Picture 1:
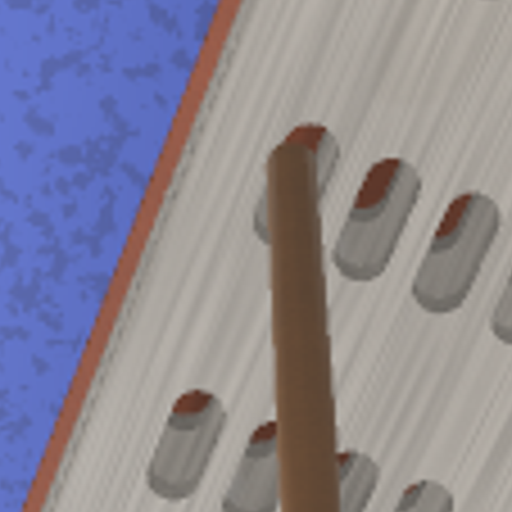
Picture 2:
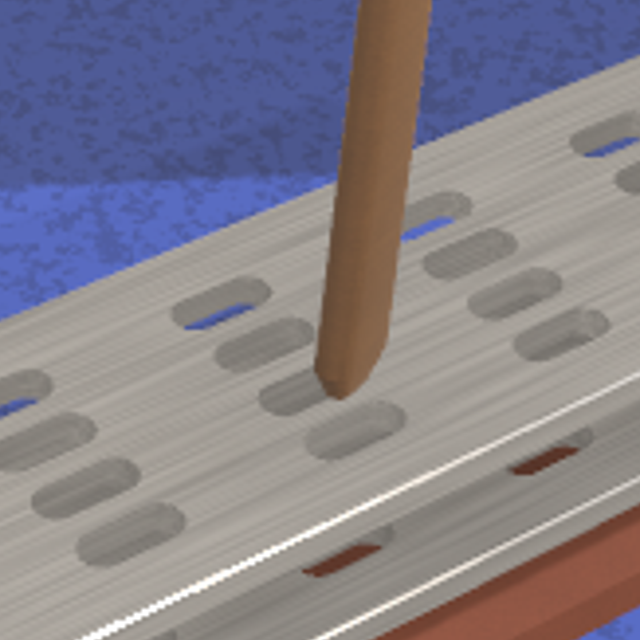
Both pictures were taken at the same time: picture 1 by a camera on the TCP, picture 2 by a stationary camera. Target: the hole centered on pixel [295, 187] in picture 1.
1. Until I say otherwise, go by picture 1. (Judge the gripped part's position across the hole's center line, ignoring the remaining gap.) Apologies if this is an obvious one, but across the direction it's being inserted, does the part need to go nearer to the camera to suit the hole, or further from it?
further
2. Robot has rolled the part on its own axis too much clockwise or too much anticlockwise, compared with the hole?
anticlockwise
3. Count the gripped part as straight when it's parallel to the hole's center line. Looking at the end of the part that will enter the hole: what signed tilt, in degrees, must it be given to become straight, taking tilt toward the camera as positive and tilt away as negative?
-9°
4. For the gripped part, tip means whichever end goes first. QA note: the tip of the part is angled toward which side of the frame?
Left
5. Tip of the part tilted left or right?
Left
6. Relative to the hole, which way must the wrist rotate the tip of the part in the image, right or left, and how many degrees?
Right, 4 degrees
